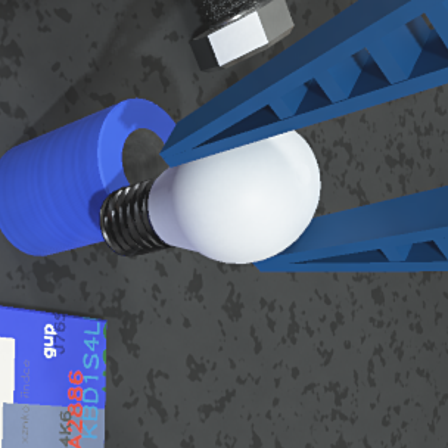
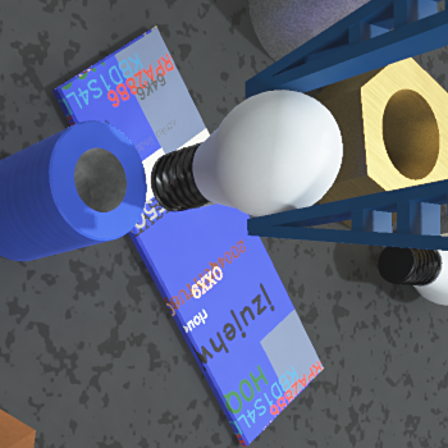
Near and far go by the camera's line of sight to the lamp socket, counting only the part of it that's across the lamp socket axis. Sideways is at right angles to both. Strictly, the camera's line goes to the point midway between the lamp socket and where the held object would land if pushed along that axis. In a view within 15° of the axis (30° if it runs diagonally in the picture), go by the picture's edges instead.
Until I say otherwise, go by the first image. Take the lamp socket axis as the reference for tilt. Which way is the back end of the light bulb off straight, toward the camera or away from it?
Toward the camera, by 2°.
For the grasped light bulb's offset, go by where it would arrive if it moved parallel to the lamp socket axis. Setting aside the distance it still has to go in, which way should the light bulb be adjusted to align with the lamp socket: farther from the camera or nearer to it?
Farther
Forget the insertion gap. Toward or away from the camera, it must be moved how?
Away from the camera
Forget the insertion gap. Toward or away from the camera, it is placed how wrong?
Too much toward the camera
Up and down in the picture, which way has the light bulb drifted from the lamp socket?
Down
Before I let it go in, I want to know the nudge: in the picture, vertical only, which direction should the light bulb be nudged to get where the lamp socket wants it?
Up
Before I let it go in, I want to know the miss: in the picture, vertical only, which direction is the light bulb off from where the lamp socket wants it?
Down
